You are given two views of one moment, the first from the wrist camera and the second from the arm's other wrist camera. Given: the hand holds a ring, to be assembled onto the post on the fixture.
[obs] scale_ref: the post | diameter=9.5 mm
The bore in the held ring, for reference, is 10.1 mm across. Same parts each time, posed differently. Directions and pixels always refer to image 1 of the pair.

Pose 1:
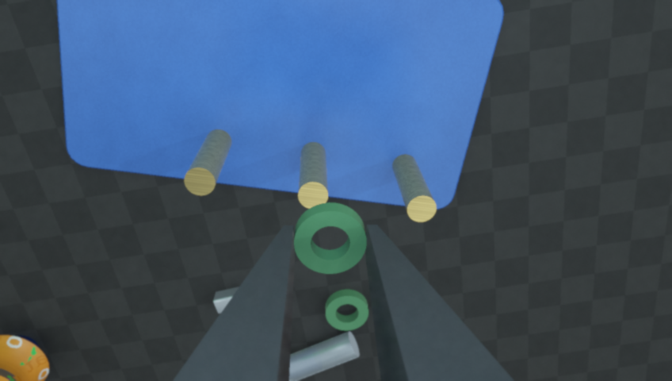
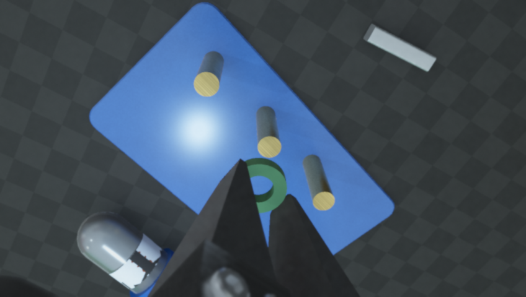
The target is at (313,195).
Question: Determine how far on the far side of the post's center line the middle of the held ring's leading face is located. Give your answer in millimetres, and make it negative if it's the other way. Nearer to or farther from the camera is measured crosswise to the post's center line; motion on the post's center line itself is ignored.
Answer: -3
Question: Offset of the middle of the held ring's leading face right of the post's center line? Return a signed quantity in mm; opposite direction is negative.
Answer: 5
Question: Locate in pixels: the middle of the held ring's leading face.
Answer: (329,233)
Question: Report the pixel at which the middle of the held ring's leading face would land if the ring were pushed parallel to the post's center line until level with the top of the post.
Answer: (327,187)

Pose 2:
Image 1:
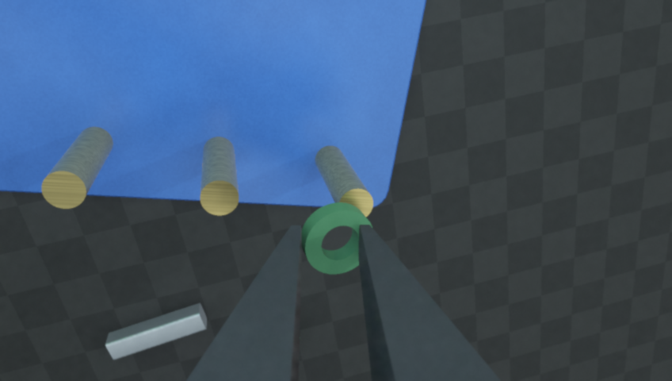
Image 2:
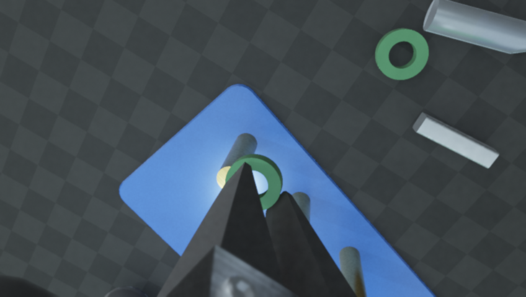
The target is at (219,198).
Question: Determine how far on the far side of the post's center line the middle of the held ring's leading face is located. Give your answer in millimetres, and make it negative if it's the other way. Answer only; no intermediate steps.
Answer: 17
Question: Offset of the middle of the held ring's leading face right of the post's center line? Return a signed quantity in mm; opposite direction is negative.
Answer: 26
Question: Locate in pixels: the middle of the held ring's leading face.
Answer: (334,233)
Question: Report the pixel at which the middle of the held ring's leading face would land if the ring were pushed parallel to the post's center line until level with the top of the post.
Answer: (332,230)

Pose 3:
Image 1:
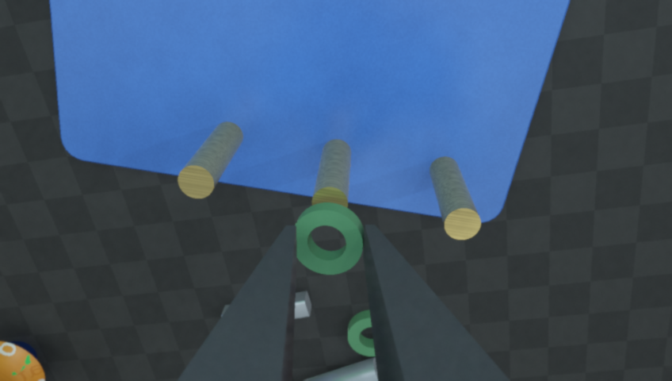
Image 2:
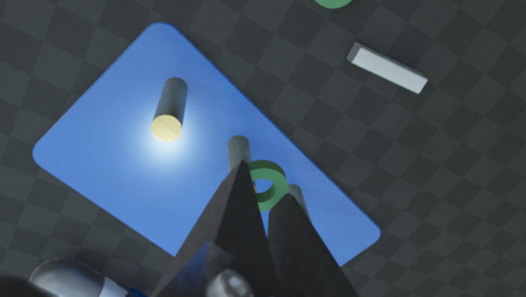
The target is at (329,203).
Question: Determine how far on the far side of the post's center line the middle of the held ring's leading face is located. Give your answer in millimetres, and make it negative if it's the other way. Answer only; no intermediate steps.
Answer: 8
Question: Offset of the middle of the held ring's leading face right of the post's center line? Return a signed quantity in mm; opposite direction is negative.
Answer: 1
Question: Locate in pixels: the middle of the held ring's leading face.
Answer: (329,234)
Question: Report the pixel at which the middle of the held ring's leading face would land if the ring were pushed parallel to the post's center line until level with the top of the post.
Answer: (330,229)

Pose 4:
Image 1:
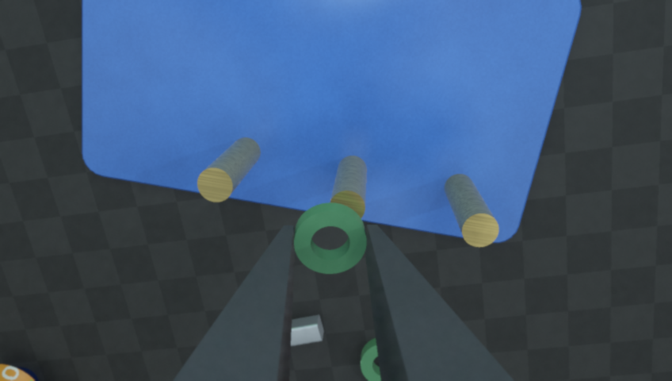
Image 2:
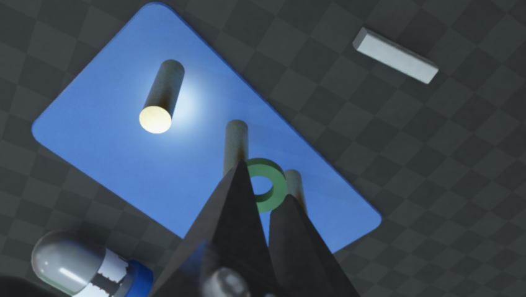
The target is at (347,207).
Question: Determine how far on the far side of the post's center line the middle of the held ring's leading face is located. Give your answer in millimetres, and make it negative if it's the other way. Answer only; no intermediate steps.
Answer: 7
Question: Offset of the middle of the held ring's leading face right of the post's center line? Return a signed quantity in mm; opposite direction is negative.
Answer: -3
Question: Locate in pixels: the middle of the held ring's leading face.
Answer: (329,233)
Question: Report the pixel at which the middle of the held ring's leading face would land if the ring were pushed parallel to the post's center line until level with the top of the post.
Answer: (330,231)
